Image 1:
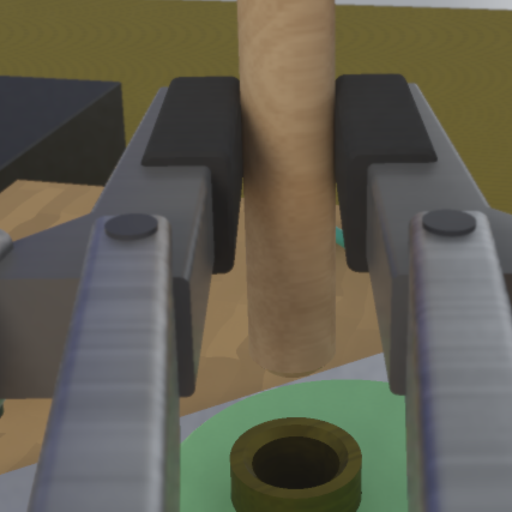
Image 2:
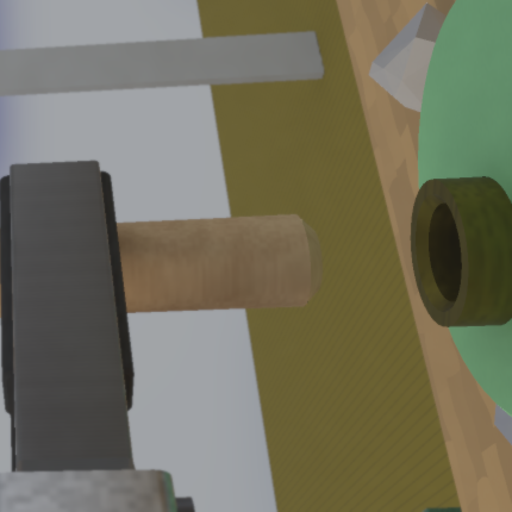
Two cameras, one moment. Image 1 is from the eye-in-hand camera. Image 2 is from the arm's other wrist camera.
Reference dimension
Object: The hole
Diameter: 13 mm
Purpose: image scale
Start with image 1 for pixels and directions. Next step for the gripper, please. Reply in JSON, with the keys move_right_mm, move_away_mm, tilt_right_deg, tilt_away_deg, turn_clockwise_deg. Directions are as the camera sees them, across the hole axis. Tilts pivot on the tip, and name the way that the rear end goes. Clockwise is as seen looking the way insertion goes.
{"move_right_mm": 0.2, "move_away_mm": 0.2, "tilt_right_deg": 0, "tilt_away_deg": 0, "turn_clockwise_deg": 0}
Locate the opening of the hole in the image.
(295, 455)
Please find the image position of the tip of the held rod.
(292, 362)
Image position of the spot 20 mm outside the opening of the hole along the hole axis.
(293, 336)
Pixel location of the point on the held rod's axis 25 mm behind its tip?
(289, 199)
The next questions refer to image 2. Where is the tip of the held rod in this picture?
(313, 259)
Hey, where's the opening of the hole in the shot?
(437, 252)
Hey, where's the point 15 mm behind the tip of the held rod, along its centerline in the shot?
(199, 264)
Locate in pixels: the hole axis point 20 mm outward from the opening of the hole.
(282, 258)
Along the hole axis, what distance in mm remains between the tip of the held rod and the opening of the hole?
16 mm
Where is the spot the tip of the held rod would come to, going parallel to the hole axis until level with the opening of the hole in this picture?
(437, 254)
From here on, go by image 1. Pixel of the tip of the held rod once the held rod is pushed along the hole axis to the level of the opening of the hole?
(294, 456)
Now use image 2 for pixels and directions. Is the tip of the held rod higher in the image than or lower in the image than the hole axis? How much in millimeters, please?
0 mm
